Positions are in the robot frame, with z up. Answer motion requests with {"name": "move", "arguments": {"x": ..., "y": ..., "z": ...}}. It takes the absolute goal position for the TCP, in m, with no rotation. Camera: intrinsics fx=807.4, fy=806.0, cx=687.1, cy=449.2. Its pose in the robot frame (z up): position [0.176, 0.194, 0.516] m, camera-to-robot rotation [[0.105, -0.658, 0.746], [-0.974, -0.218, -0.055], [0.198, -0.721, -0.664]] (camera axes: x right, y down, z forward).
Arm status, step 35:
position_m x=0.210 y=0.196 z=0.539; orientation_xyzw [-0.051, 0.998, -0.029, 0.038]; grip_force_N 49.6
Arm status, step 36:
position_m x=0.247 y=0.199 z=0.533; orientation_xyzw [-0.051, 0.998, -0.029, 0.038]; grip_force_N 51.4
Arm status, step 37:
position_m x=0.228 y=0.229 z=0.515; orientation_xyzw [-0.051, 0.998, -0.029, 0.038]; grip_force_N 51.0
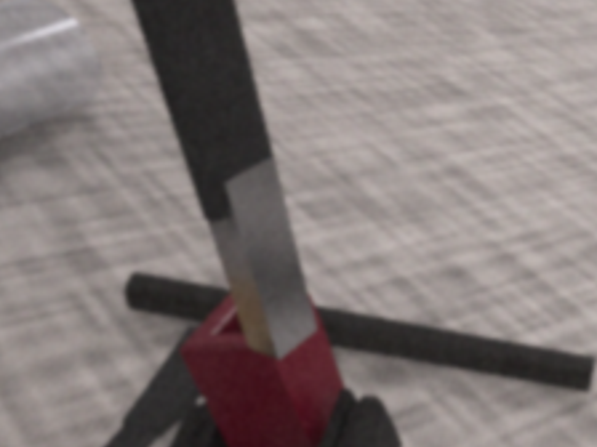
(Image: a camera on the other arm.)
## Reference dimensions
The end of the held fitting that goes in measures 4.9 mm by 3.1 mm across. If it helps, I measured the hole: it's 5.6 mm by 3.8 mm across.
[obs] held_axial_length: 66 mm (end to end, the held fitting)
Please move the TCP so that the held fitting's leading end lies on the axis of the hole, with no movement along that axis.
{"name": "move", "arguments": {"x": 0.234, "y": 0.236, "z": 0.513}}
